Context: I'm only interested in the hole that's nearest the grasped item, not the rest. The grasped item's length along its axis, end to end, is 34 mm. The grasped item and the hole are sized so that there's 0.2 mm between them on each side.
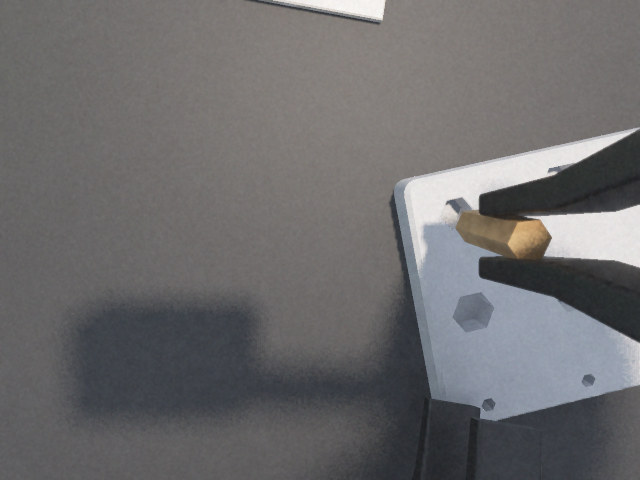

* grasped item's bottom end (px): (472, 225)
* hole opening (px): (457, 212)
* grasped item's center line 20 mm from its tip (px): (502, 233)
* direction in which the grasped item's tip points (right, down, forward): [-0.08, -0.14, 0.99]
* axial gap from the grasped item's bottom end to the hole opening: 20 mm
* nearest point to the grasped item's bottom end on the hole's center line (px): (481, 218)
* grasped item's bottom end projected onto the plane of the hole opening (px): (449, 219)
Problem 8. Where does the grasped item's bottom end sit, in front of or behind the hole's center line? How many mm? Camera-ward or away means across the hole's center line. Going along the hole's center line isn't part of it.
2 mm in front
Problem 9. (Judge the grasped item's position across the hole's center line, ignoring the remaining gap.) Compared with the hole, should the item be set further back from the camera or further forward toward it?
Further back
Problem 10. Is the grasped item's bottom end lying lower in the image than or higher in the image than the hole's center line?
lower
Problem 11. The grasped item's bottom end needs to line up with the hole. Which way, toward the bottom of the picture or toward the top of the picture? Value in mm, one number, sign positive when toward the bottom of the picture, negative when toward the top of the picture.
-3
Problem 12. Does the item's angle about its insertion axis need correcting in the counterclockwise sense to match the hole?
Yes.
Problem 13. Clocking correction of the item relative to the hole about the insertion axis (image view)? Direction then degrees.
CCW 5 deg
